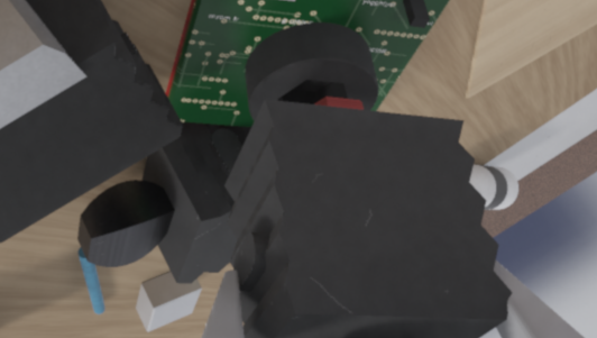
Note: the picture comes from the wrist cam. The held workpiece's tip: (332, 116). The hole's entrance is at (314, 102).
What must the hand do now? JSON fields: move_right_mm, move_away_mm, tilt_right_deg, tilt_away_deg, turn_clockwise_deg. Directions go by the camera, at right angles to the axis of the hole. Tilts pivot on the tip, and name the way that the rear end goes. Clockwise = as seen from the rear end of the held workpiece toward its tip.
{"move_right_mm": -3.2, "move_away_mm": 8.3, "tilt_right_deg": 1, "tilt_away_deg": 0, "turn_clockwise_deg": 0}
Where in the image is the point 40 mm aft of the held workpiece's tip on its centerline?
(363, 306)
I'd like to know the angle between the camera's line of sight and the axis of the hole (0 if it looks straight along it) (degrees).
54 deg
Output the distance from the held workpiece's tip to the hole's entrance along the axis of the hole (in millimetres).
10.4 mm
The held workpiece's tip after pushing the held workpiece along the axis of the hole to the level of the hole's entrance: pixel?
(324, 76)
